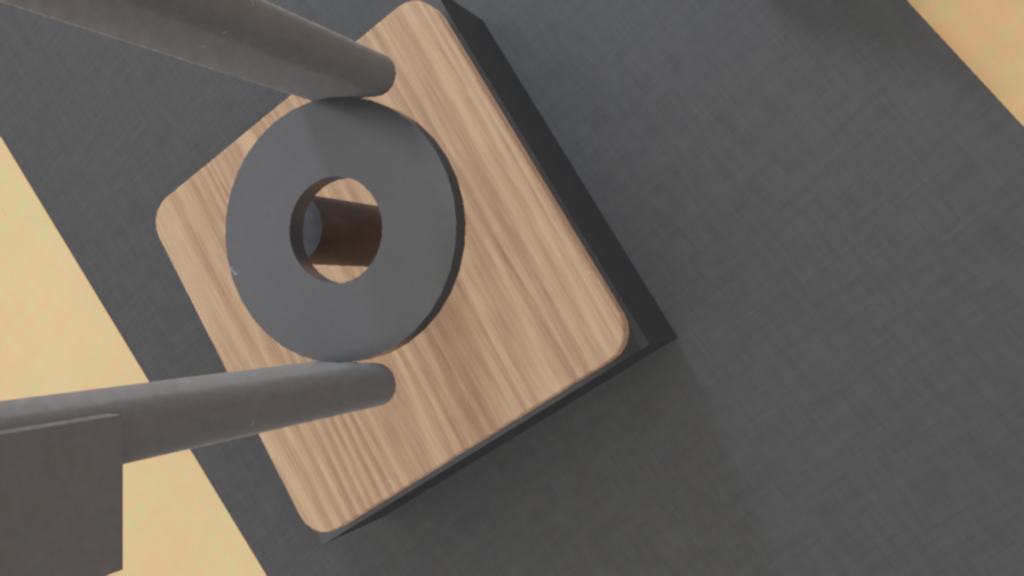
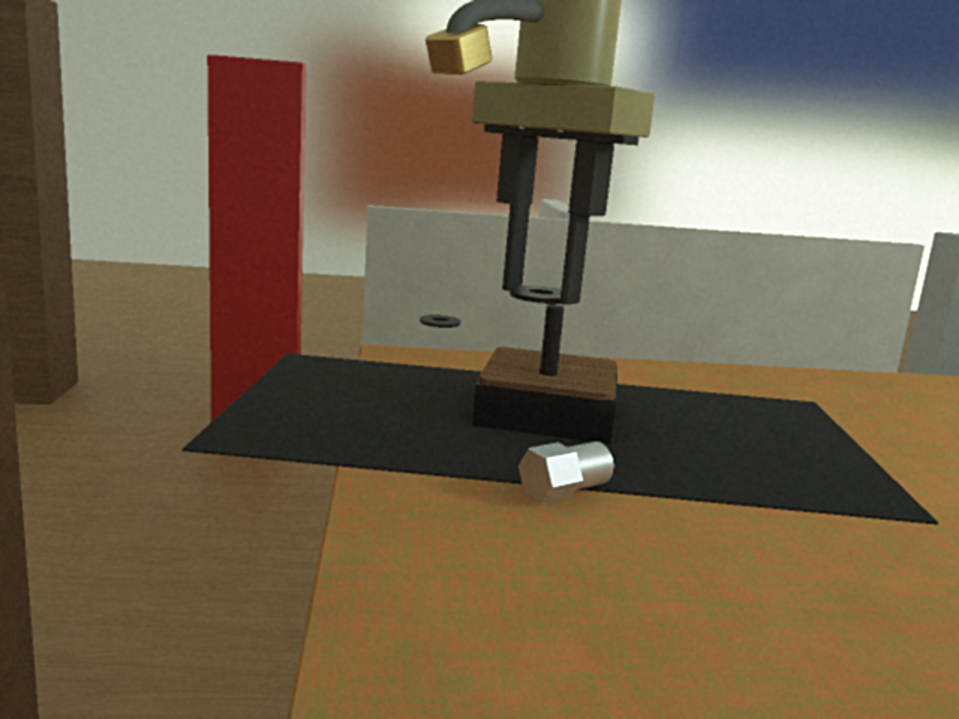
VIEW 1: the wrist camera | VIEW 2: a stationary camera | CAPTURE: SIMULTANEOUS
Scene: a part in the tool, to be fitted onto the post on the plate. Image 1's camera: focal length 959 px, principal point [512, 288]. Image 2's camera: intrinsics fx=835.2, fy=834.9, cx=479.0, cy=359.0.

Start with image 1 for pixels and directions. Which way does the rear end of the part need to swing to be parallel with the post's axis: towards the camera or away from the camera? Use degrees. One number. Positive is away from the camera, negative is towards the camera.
0
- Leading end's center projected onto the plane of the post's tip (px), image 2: [539, 308]
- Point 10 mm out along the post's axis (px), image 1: [261, 224]
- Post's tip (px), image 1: [291, 228]
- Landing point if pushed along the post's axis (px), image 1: [371, 233]
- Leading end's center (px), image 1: [347, 231]
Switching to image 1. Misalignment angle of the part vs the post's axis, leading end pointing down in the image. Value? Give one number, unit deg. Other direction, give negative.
0
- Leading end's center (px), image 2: [540, 297]
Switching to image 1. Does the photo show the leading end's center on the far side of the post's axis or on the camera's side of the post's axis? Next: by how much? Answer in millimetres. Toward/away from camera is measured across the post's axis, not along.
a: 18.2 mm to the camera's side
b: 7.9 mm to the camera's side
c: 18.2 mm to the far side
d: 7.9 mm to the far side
a
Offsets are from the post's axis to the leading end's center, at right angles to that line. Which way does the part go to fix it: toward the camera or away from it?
Away from the camera, 18.2 mm.
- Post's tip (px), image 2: [555, 306]
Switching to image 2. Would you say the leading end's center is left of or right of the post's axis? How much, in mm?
11.9 mm left
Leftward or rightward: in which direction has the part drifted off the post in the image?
Leftward
